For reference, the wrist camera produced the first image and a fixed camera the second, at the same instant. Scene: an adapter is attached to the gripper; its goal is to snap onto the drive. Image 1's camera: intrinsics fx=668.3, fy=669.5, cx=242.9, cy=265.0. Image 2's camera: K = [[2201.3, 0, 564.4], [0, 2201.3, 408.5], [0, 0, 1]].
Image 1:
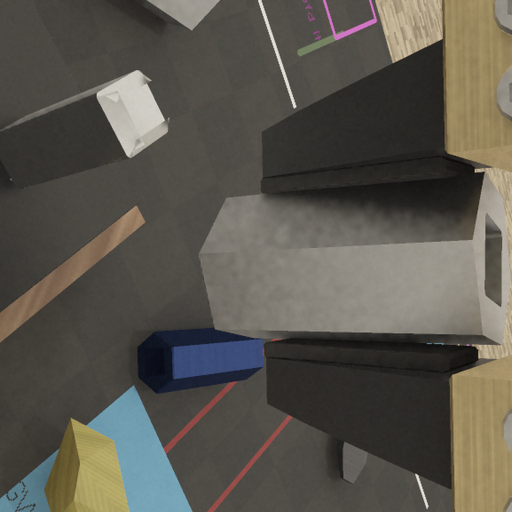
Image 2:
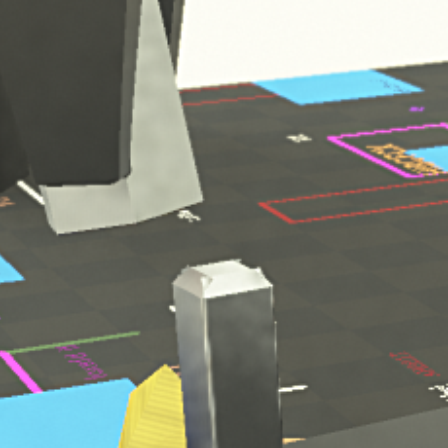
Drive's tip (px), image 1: (143,110)
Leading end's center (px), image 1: (239,270)
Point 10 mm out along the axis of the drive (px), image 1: (196,91)
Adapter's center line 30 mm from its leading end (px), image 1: (440,263)
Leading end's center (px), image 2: (125,214)
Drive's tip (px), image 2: (221,268)
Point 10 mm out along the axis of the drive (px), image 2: (215,188)
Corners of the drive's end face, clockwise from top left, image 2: (178,267), (236,256), (263,269), (205,280)
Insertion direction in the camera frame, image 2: [0.02, 0.95, 0.32]
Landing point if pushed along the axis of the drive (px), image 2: (127,228)
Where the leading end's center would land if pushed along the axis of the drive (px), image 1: (230,270)
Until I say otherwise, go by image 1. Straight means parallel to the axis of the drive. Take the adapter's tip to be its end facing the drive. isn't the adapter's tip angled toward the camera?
yes
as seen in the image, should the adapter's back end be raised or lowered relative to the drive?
it should be raised.
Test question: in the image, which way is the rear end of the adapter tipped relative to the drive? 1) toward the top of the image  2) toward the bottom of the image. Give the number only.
2
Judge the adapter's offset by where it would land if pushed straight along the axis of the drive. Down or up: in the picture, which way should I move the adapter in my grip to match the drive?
up
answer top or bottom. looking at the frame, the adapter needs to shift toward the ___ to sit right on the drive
top
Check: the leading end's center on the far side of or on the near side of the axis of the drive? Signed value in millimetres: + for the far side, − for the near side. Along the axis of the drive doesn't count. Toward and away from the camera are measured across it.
10.3
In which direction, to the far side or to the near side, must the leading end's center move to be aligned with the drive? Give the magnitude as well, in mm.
Near side, 10.3 mm
